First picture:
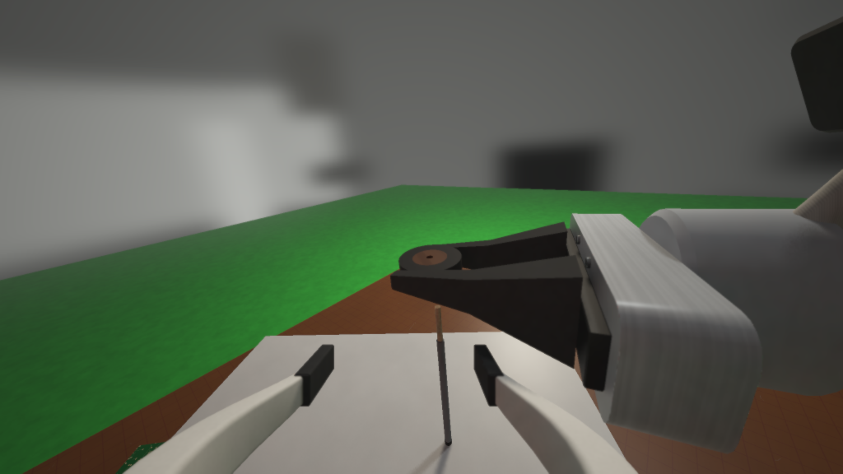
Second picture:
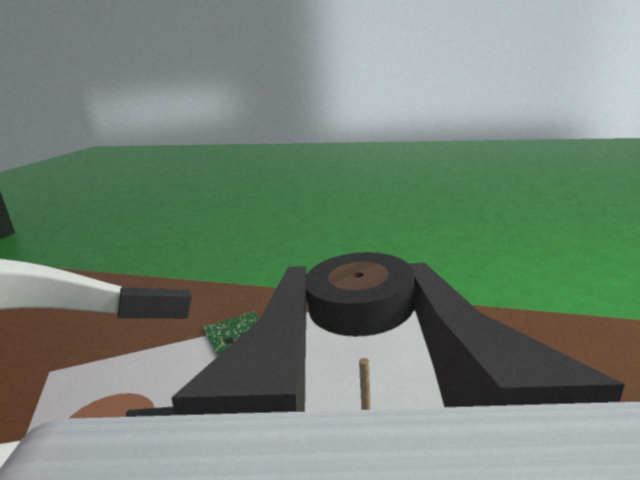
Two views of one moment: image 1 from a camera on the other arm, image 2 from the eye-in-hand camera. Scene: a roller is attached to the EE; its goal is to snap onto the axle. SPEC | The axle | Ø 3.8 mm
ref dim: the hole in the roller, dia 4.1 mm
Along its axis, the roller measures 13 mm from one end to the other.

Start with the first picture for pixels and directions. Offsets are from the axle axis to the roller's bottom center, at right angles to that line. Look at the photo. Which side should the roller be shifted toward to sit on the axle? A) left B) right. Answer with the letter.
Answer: B
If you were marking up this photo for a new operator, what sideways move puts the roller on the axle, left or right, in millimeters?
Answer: Right, 2.2 mm
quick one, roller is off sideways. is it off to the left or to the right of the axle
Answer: to the left
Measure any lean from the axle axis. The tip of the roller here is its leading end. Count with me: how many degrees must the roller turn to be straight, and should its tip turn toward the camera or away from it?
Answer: 3 degrees, toward the camera.
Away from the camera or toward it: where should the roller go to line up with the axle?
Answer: Toward it
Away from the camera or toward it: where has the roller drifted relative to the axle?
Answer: Away from it
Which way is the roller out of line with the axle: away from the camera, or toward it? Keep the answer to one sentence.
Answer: It is out of line away from the camera.
